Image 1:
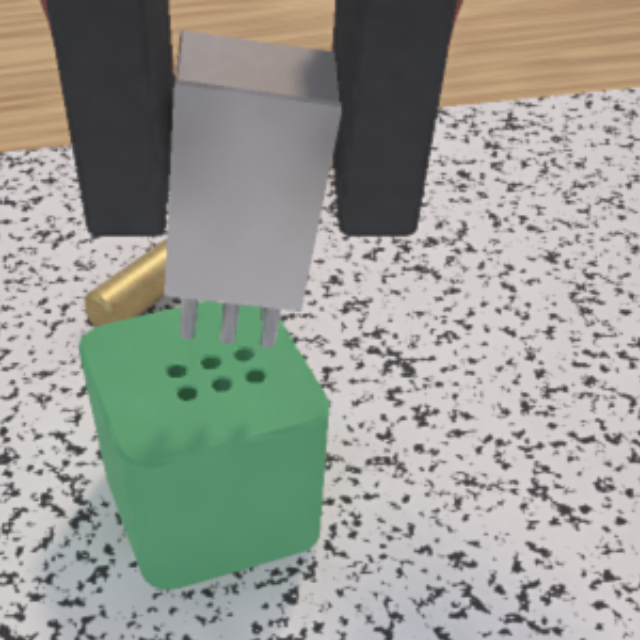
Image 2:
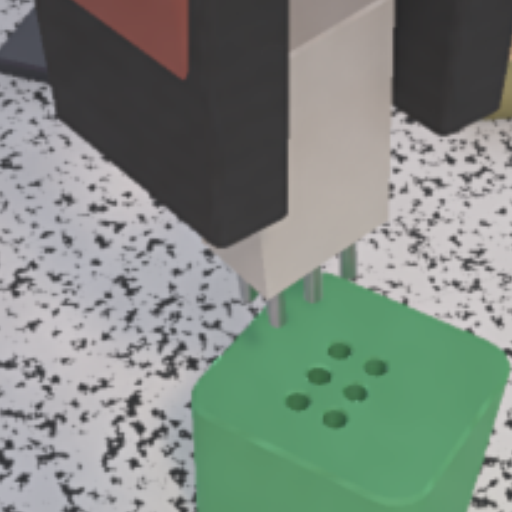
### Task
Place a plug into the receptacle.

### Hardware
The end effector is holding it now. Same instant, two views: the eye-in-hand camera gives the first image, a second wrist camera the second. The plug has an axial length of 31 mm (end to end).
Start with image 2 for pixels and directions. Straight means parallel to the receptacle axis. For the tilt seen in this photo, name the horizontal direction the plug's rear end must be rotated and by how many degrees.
Right, 6°
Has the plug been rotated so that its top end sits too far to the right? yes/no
no
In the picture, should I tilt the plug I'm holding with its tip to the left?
Yes
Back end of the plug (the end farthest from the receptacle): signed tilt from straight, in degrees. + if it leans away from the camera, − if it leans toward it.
-6°
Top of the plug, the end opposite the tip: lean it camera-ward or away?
Away
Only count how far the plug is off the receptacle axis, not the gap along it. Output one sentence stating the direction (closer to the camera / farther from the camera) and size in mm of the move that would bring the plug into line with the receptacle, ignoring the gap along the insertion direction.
Move it 2.4 mm closer to the camera.
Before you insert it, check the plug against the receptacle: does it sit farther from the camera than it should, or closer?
Farther
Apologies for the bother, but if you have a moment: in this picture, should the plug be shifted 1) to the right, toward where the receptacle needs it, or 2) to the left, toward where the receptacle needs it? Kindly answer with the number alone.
1
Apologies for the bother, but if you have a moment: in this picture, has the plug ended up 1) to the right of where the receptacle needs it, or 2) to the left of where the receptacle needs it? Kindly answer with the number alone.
2
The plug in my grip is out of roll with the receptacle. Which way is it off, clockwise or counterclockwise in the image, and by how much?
Clockwise, by 20°.
